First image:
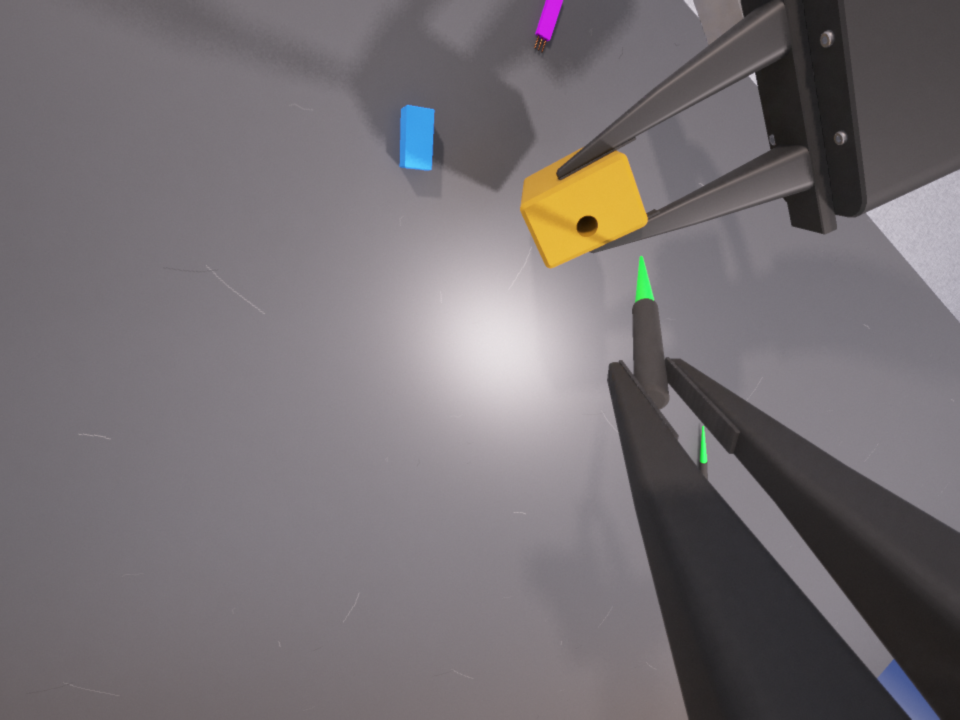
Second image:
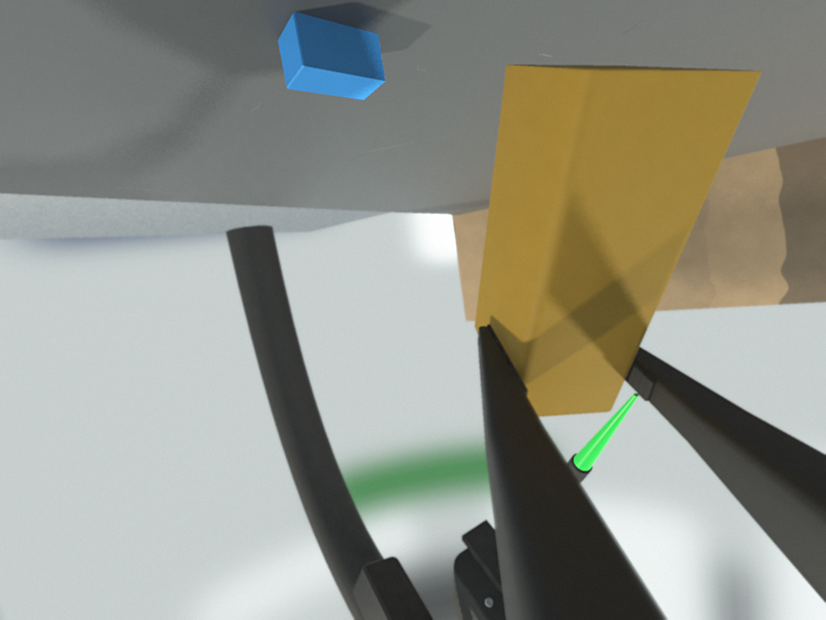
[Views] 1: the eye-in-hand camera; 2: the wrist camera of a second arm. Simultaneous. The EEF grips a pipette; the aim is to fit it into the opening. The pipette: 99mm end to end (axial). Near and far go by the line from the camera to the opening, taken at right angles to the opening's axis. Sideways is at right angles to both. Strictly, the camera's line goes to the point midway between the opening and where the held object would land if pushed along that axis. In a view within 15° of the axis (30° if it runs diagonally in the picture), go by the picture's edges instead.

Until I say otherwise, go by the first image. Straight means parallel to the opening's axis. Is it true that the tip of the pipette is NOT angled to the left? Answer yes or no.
yes
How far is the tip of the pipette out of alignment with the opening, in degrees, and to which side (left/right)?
9.5 degrees, right
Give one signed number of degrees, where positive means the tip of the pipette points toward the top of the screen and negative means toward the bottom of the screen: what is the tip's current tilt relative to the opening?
4.7
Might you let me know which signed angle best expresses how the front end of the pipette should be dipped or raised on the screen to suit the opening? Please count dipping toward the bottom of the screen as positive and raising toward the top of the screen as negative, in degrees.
+4.7°
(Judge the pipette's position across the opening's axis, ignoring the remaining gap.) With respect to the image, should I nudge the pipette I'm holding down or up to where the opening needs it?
up
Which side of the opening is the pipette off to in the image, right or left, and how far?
Right, 24.3 mm
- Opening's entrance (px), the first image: (587, 226)
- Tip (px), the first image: (641, 257)
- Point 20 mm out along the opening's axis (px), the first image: (592, 238)
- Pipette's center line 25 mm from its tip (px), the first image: (642, 280)
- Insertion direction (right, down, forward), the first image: [0.10, -0.50, 0.86]
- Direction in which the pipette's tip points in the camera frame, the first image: [0.26, -0.55, 0.79]
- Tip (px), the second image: (636, 394)
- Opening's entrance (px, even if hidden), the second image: (546, 363)
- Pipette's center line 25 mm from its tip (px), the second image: (604, 434)
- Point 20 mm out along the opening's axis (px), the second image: (535, 405)
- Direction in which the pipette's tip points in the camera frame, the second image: [0.03, -0.71, -0.70]
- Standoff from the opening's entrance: 0.3 mm
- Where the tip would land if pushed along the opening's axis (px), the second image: (636, 394)
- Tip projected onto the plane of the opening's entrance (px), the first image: (641, 257)
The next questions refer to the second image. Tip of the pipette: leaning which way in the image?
Right
